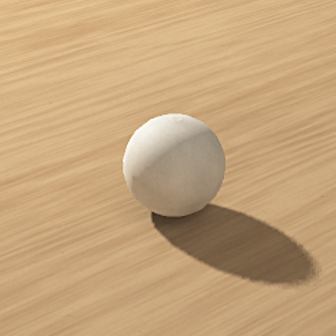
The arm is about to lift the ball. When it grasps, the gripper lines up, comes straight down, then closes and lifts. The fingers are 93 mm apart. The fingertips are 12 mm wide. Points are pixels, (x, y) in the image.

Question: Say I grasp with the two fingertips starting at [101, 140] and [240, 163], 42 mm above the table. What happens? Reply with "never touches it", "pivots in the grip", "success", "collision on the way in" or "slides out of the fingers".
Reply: success
